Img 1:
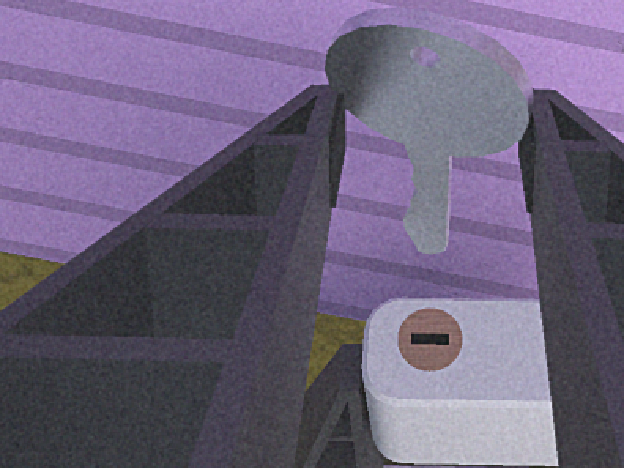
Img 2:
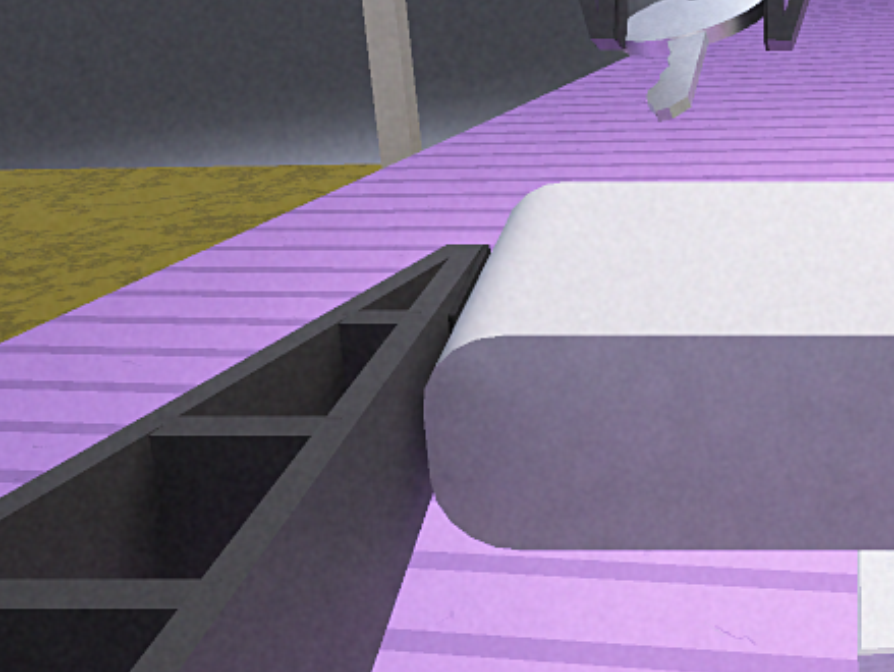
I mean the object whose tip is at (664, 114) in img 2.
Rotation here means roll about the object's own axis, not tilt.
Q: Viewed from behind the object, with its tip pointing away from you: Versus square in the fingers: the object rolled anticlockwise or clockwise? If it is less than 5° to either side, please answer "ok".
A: Clockwise
